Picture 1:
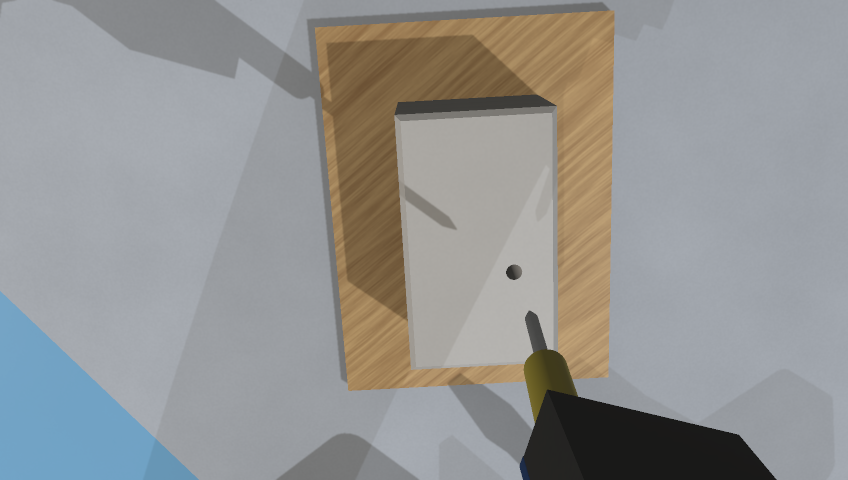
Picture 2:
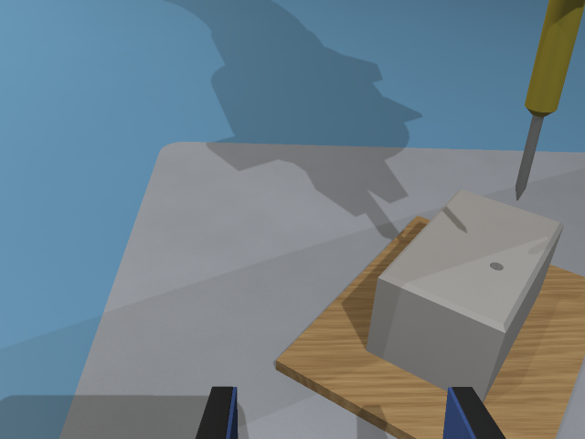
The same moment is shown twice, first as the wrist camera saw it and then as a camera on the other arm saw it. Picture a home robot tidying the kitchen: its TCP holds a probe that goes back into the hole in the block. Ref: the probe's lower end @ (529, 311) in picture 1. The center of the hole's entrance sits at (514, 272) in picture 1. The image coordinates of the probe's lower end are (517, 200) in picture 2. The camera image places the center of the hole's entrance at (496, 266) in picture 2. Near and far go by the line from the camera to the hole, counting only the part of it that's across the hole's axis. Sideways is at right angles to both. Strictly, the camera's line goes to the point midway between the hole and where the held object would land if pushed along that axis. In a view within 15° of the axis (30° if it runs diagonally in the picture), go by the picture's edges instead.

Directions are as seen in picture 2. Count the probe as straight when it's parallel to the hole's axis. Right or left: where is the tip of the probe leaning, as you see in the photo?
right

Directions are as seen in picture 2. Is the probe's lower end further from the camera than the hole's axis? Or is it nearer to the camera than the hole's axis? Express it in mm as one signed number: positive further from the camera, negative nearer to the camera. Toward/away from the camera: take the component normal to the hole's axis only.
-0.8

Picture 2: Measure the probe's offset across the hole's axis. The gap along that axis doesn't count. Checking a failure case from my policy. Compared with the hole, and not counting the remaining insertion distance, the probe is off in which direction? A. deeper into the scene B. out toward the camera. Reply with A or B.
B
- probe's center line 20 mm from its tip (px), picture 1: (541, 353)
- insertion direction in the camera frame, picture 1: [-0.01, -0.28, 0.96]
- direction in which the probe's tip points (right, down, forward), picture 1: [0.03, -0.29, 0.96]
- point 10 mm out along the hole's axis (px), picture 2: (505, 237)
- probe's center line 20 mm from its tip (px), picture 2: (534, 129)
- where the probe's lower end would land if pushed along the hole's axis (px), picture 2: (496, 268)
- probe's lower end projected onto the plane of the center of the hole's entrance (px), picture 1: (515, 275)
